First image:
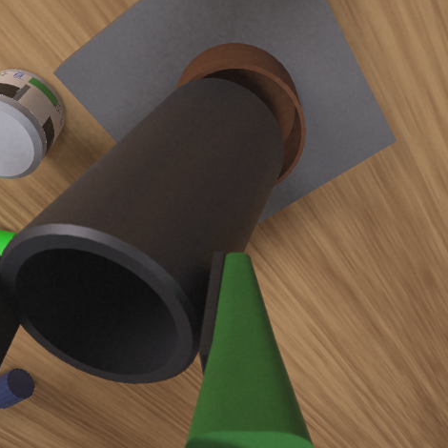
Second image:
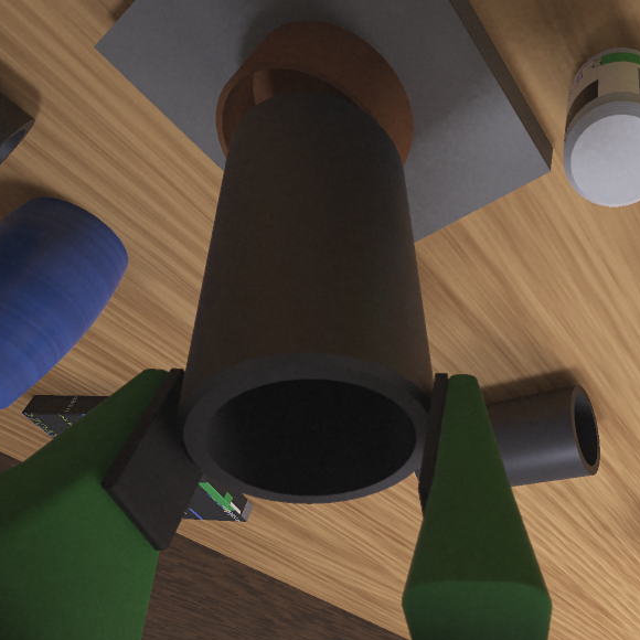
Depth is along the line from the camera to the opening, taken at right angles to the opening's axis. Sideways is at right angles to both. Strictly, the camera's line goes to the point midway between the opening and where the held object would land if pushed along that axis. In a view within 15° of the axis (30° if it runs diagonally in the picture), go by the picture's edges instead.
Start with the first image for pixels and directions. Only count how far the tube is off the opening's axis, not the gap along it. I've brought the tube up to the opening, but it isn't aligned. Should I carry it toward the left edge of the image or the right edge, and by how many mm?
The right edge, 5.6 mm
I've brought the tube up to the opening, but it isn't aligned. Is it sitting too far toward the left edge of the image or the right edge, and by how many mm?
The left edge, 5.6 mm
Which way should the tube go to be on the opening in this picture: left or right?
right
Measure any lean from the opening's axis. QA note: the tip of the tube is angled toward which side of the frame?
Right
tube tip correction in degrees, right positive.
-16
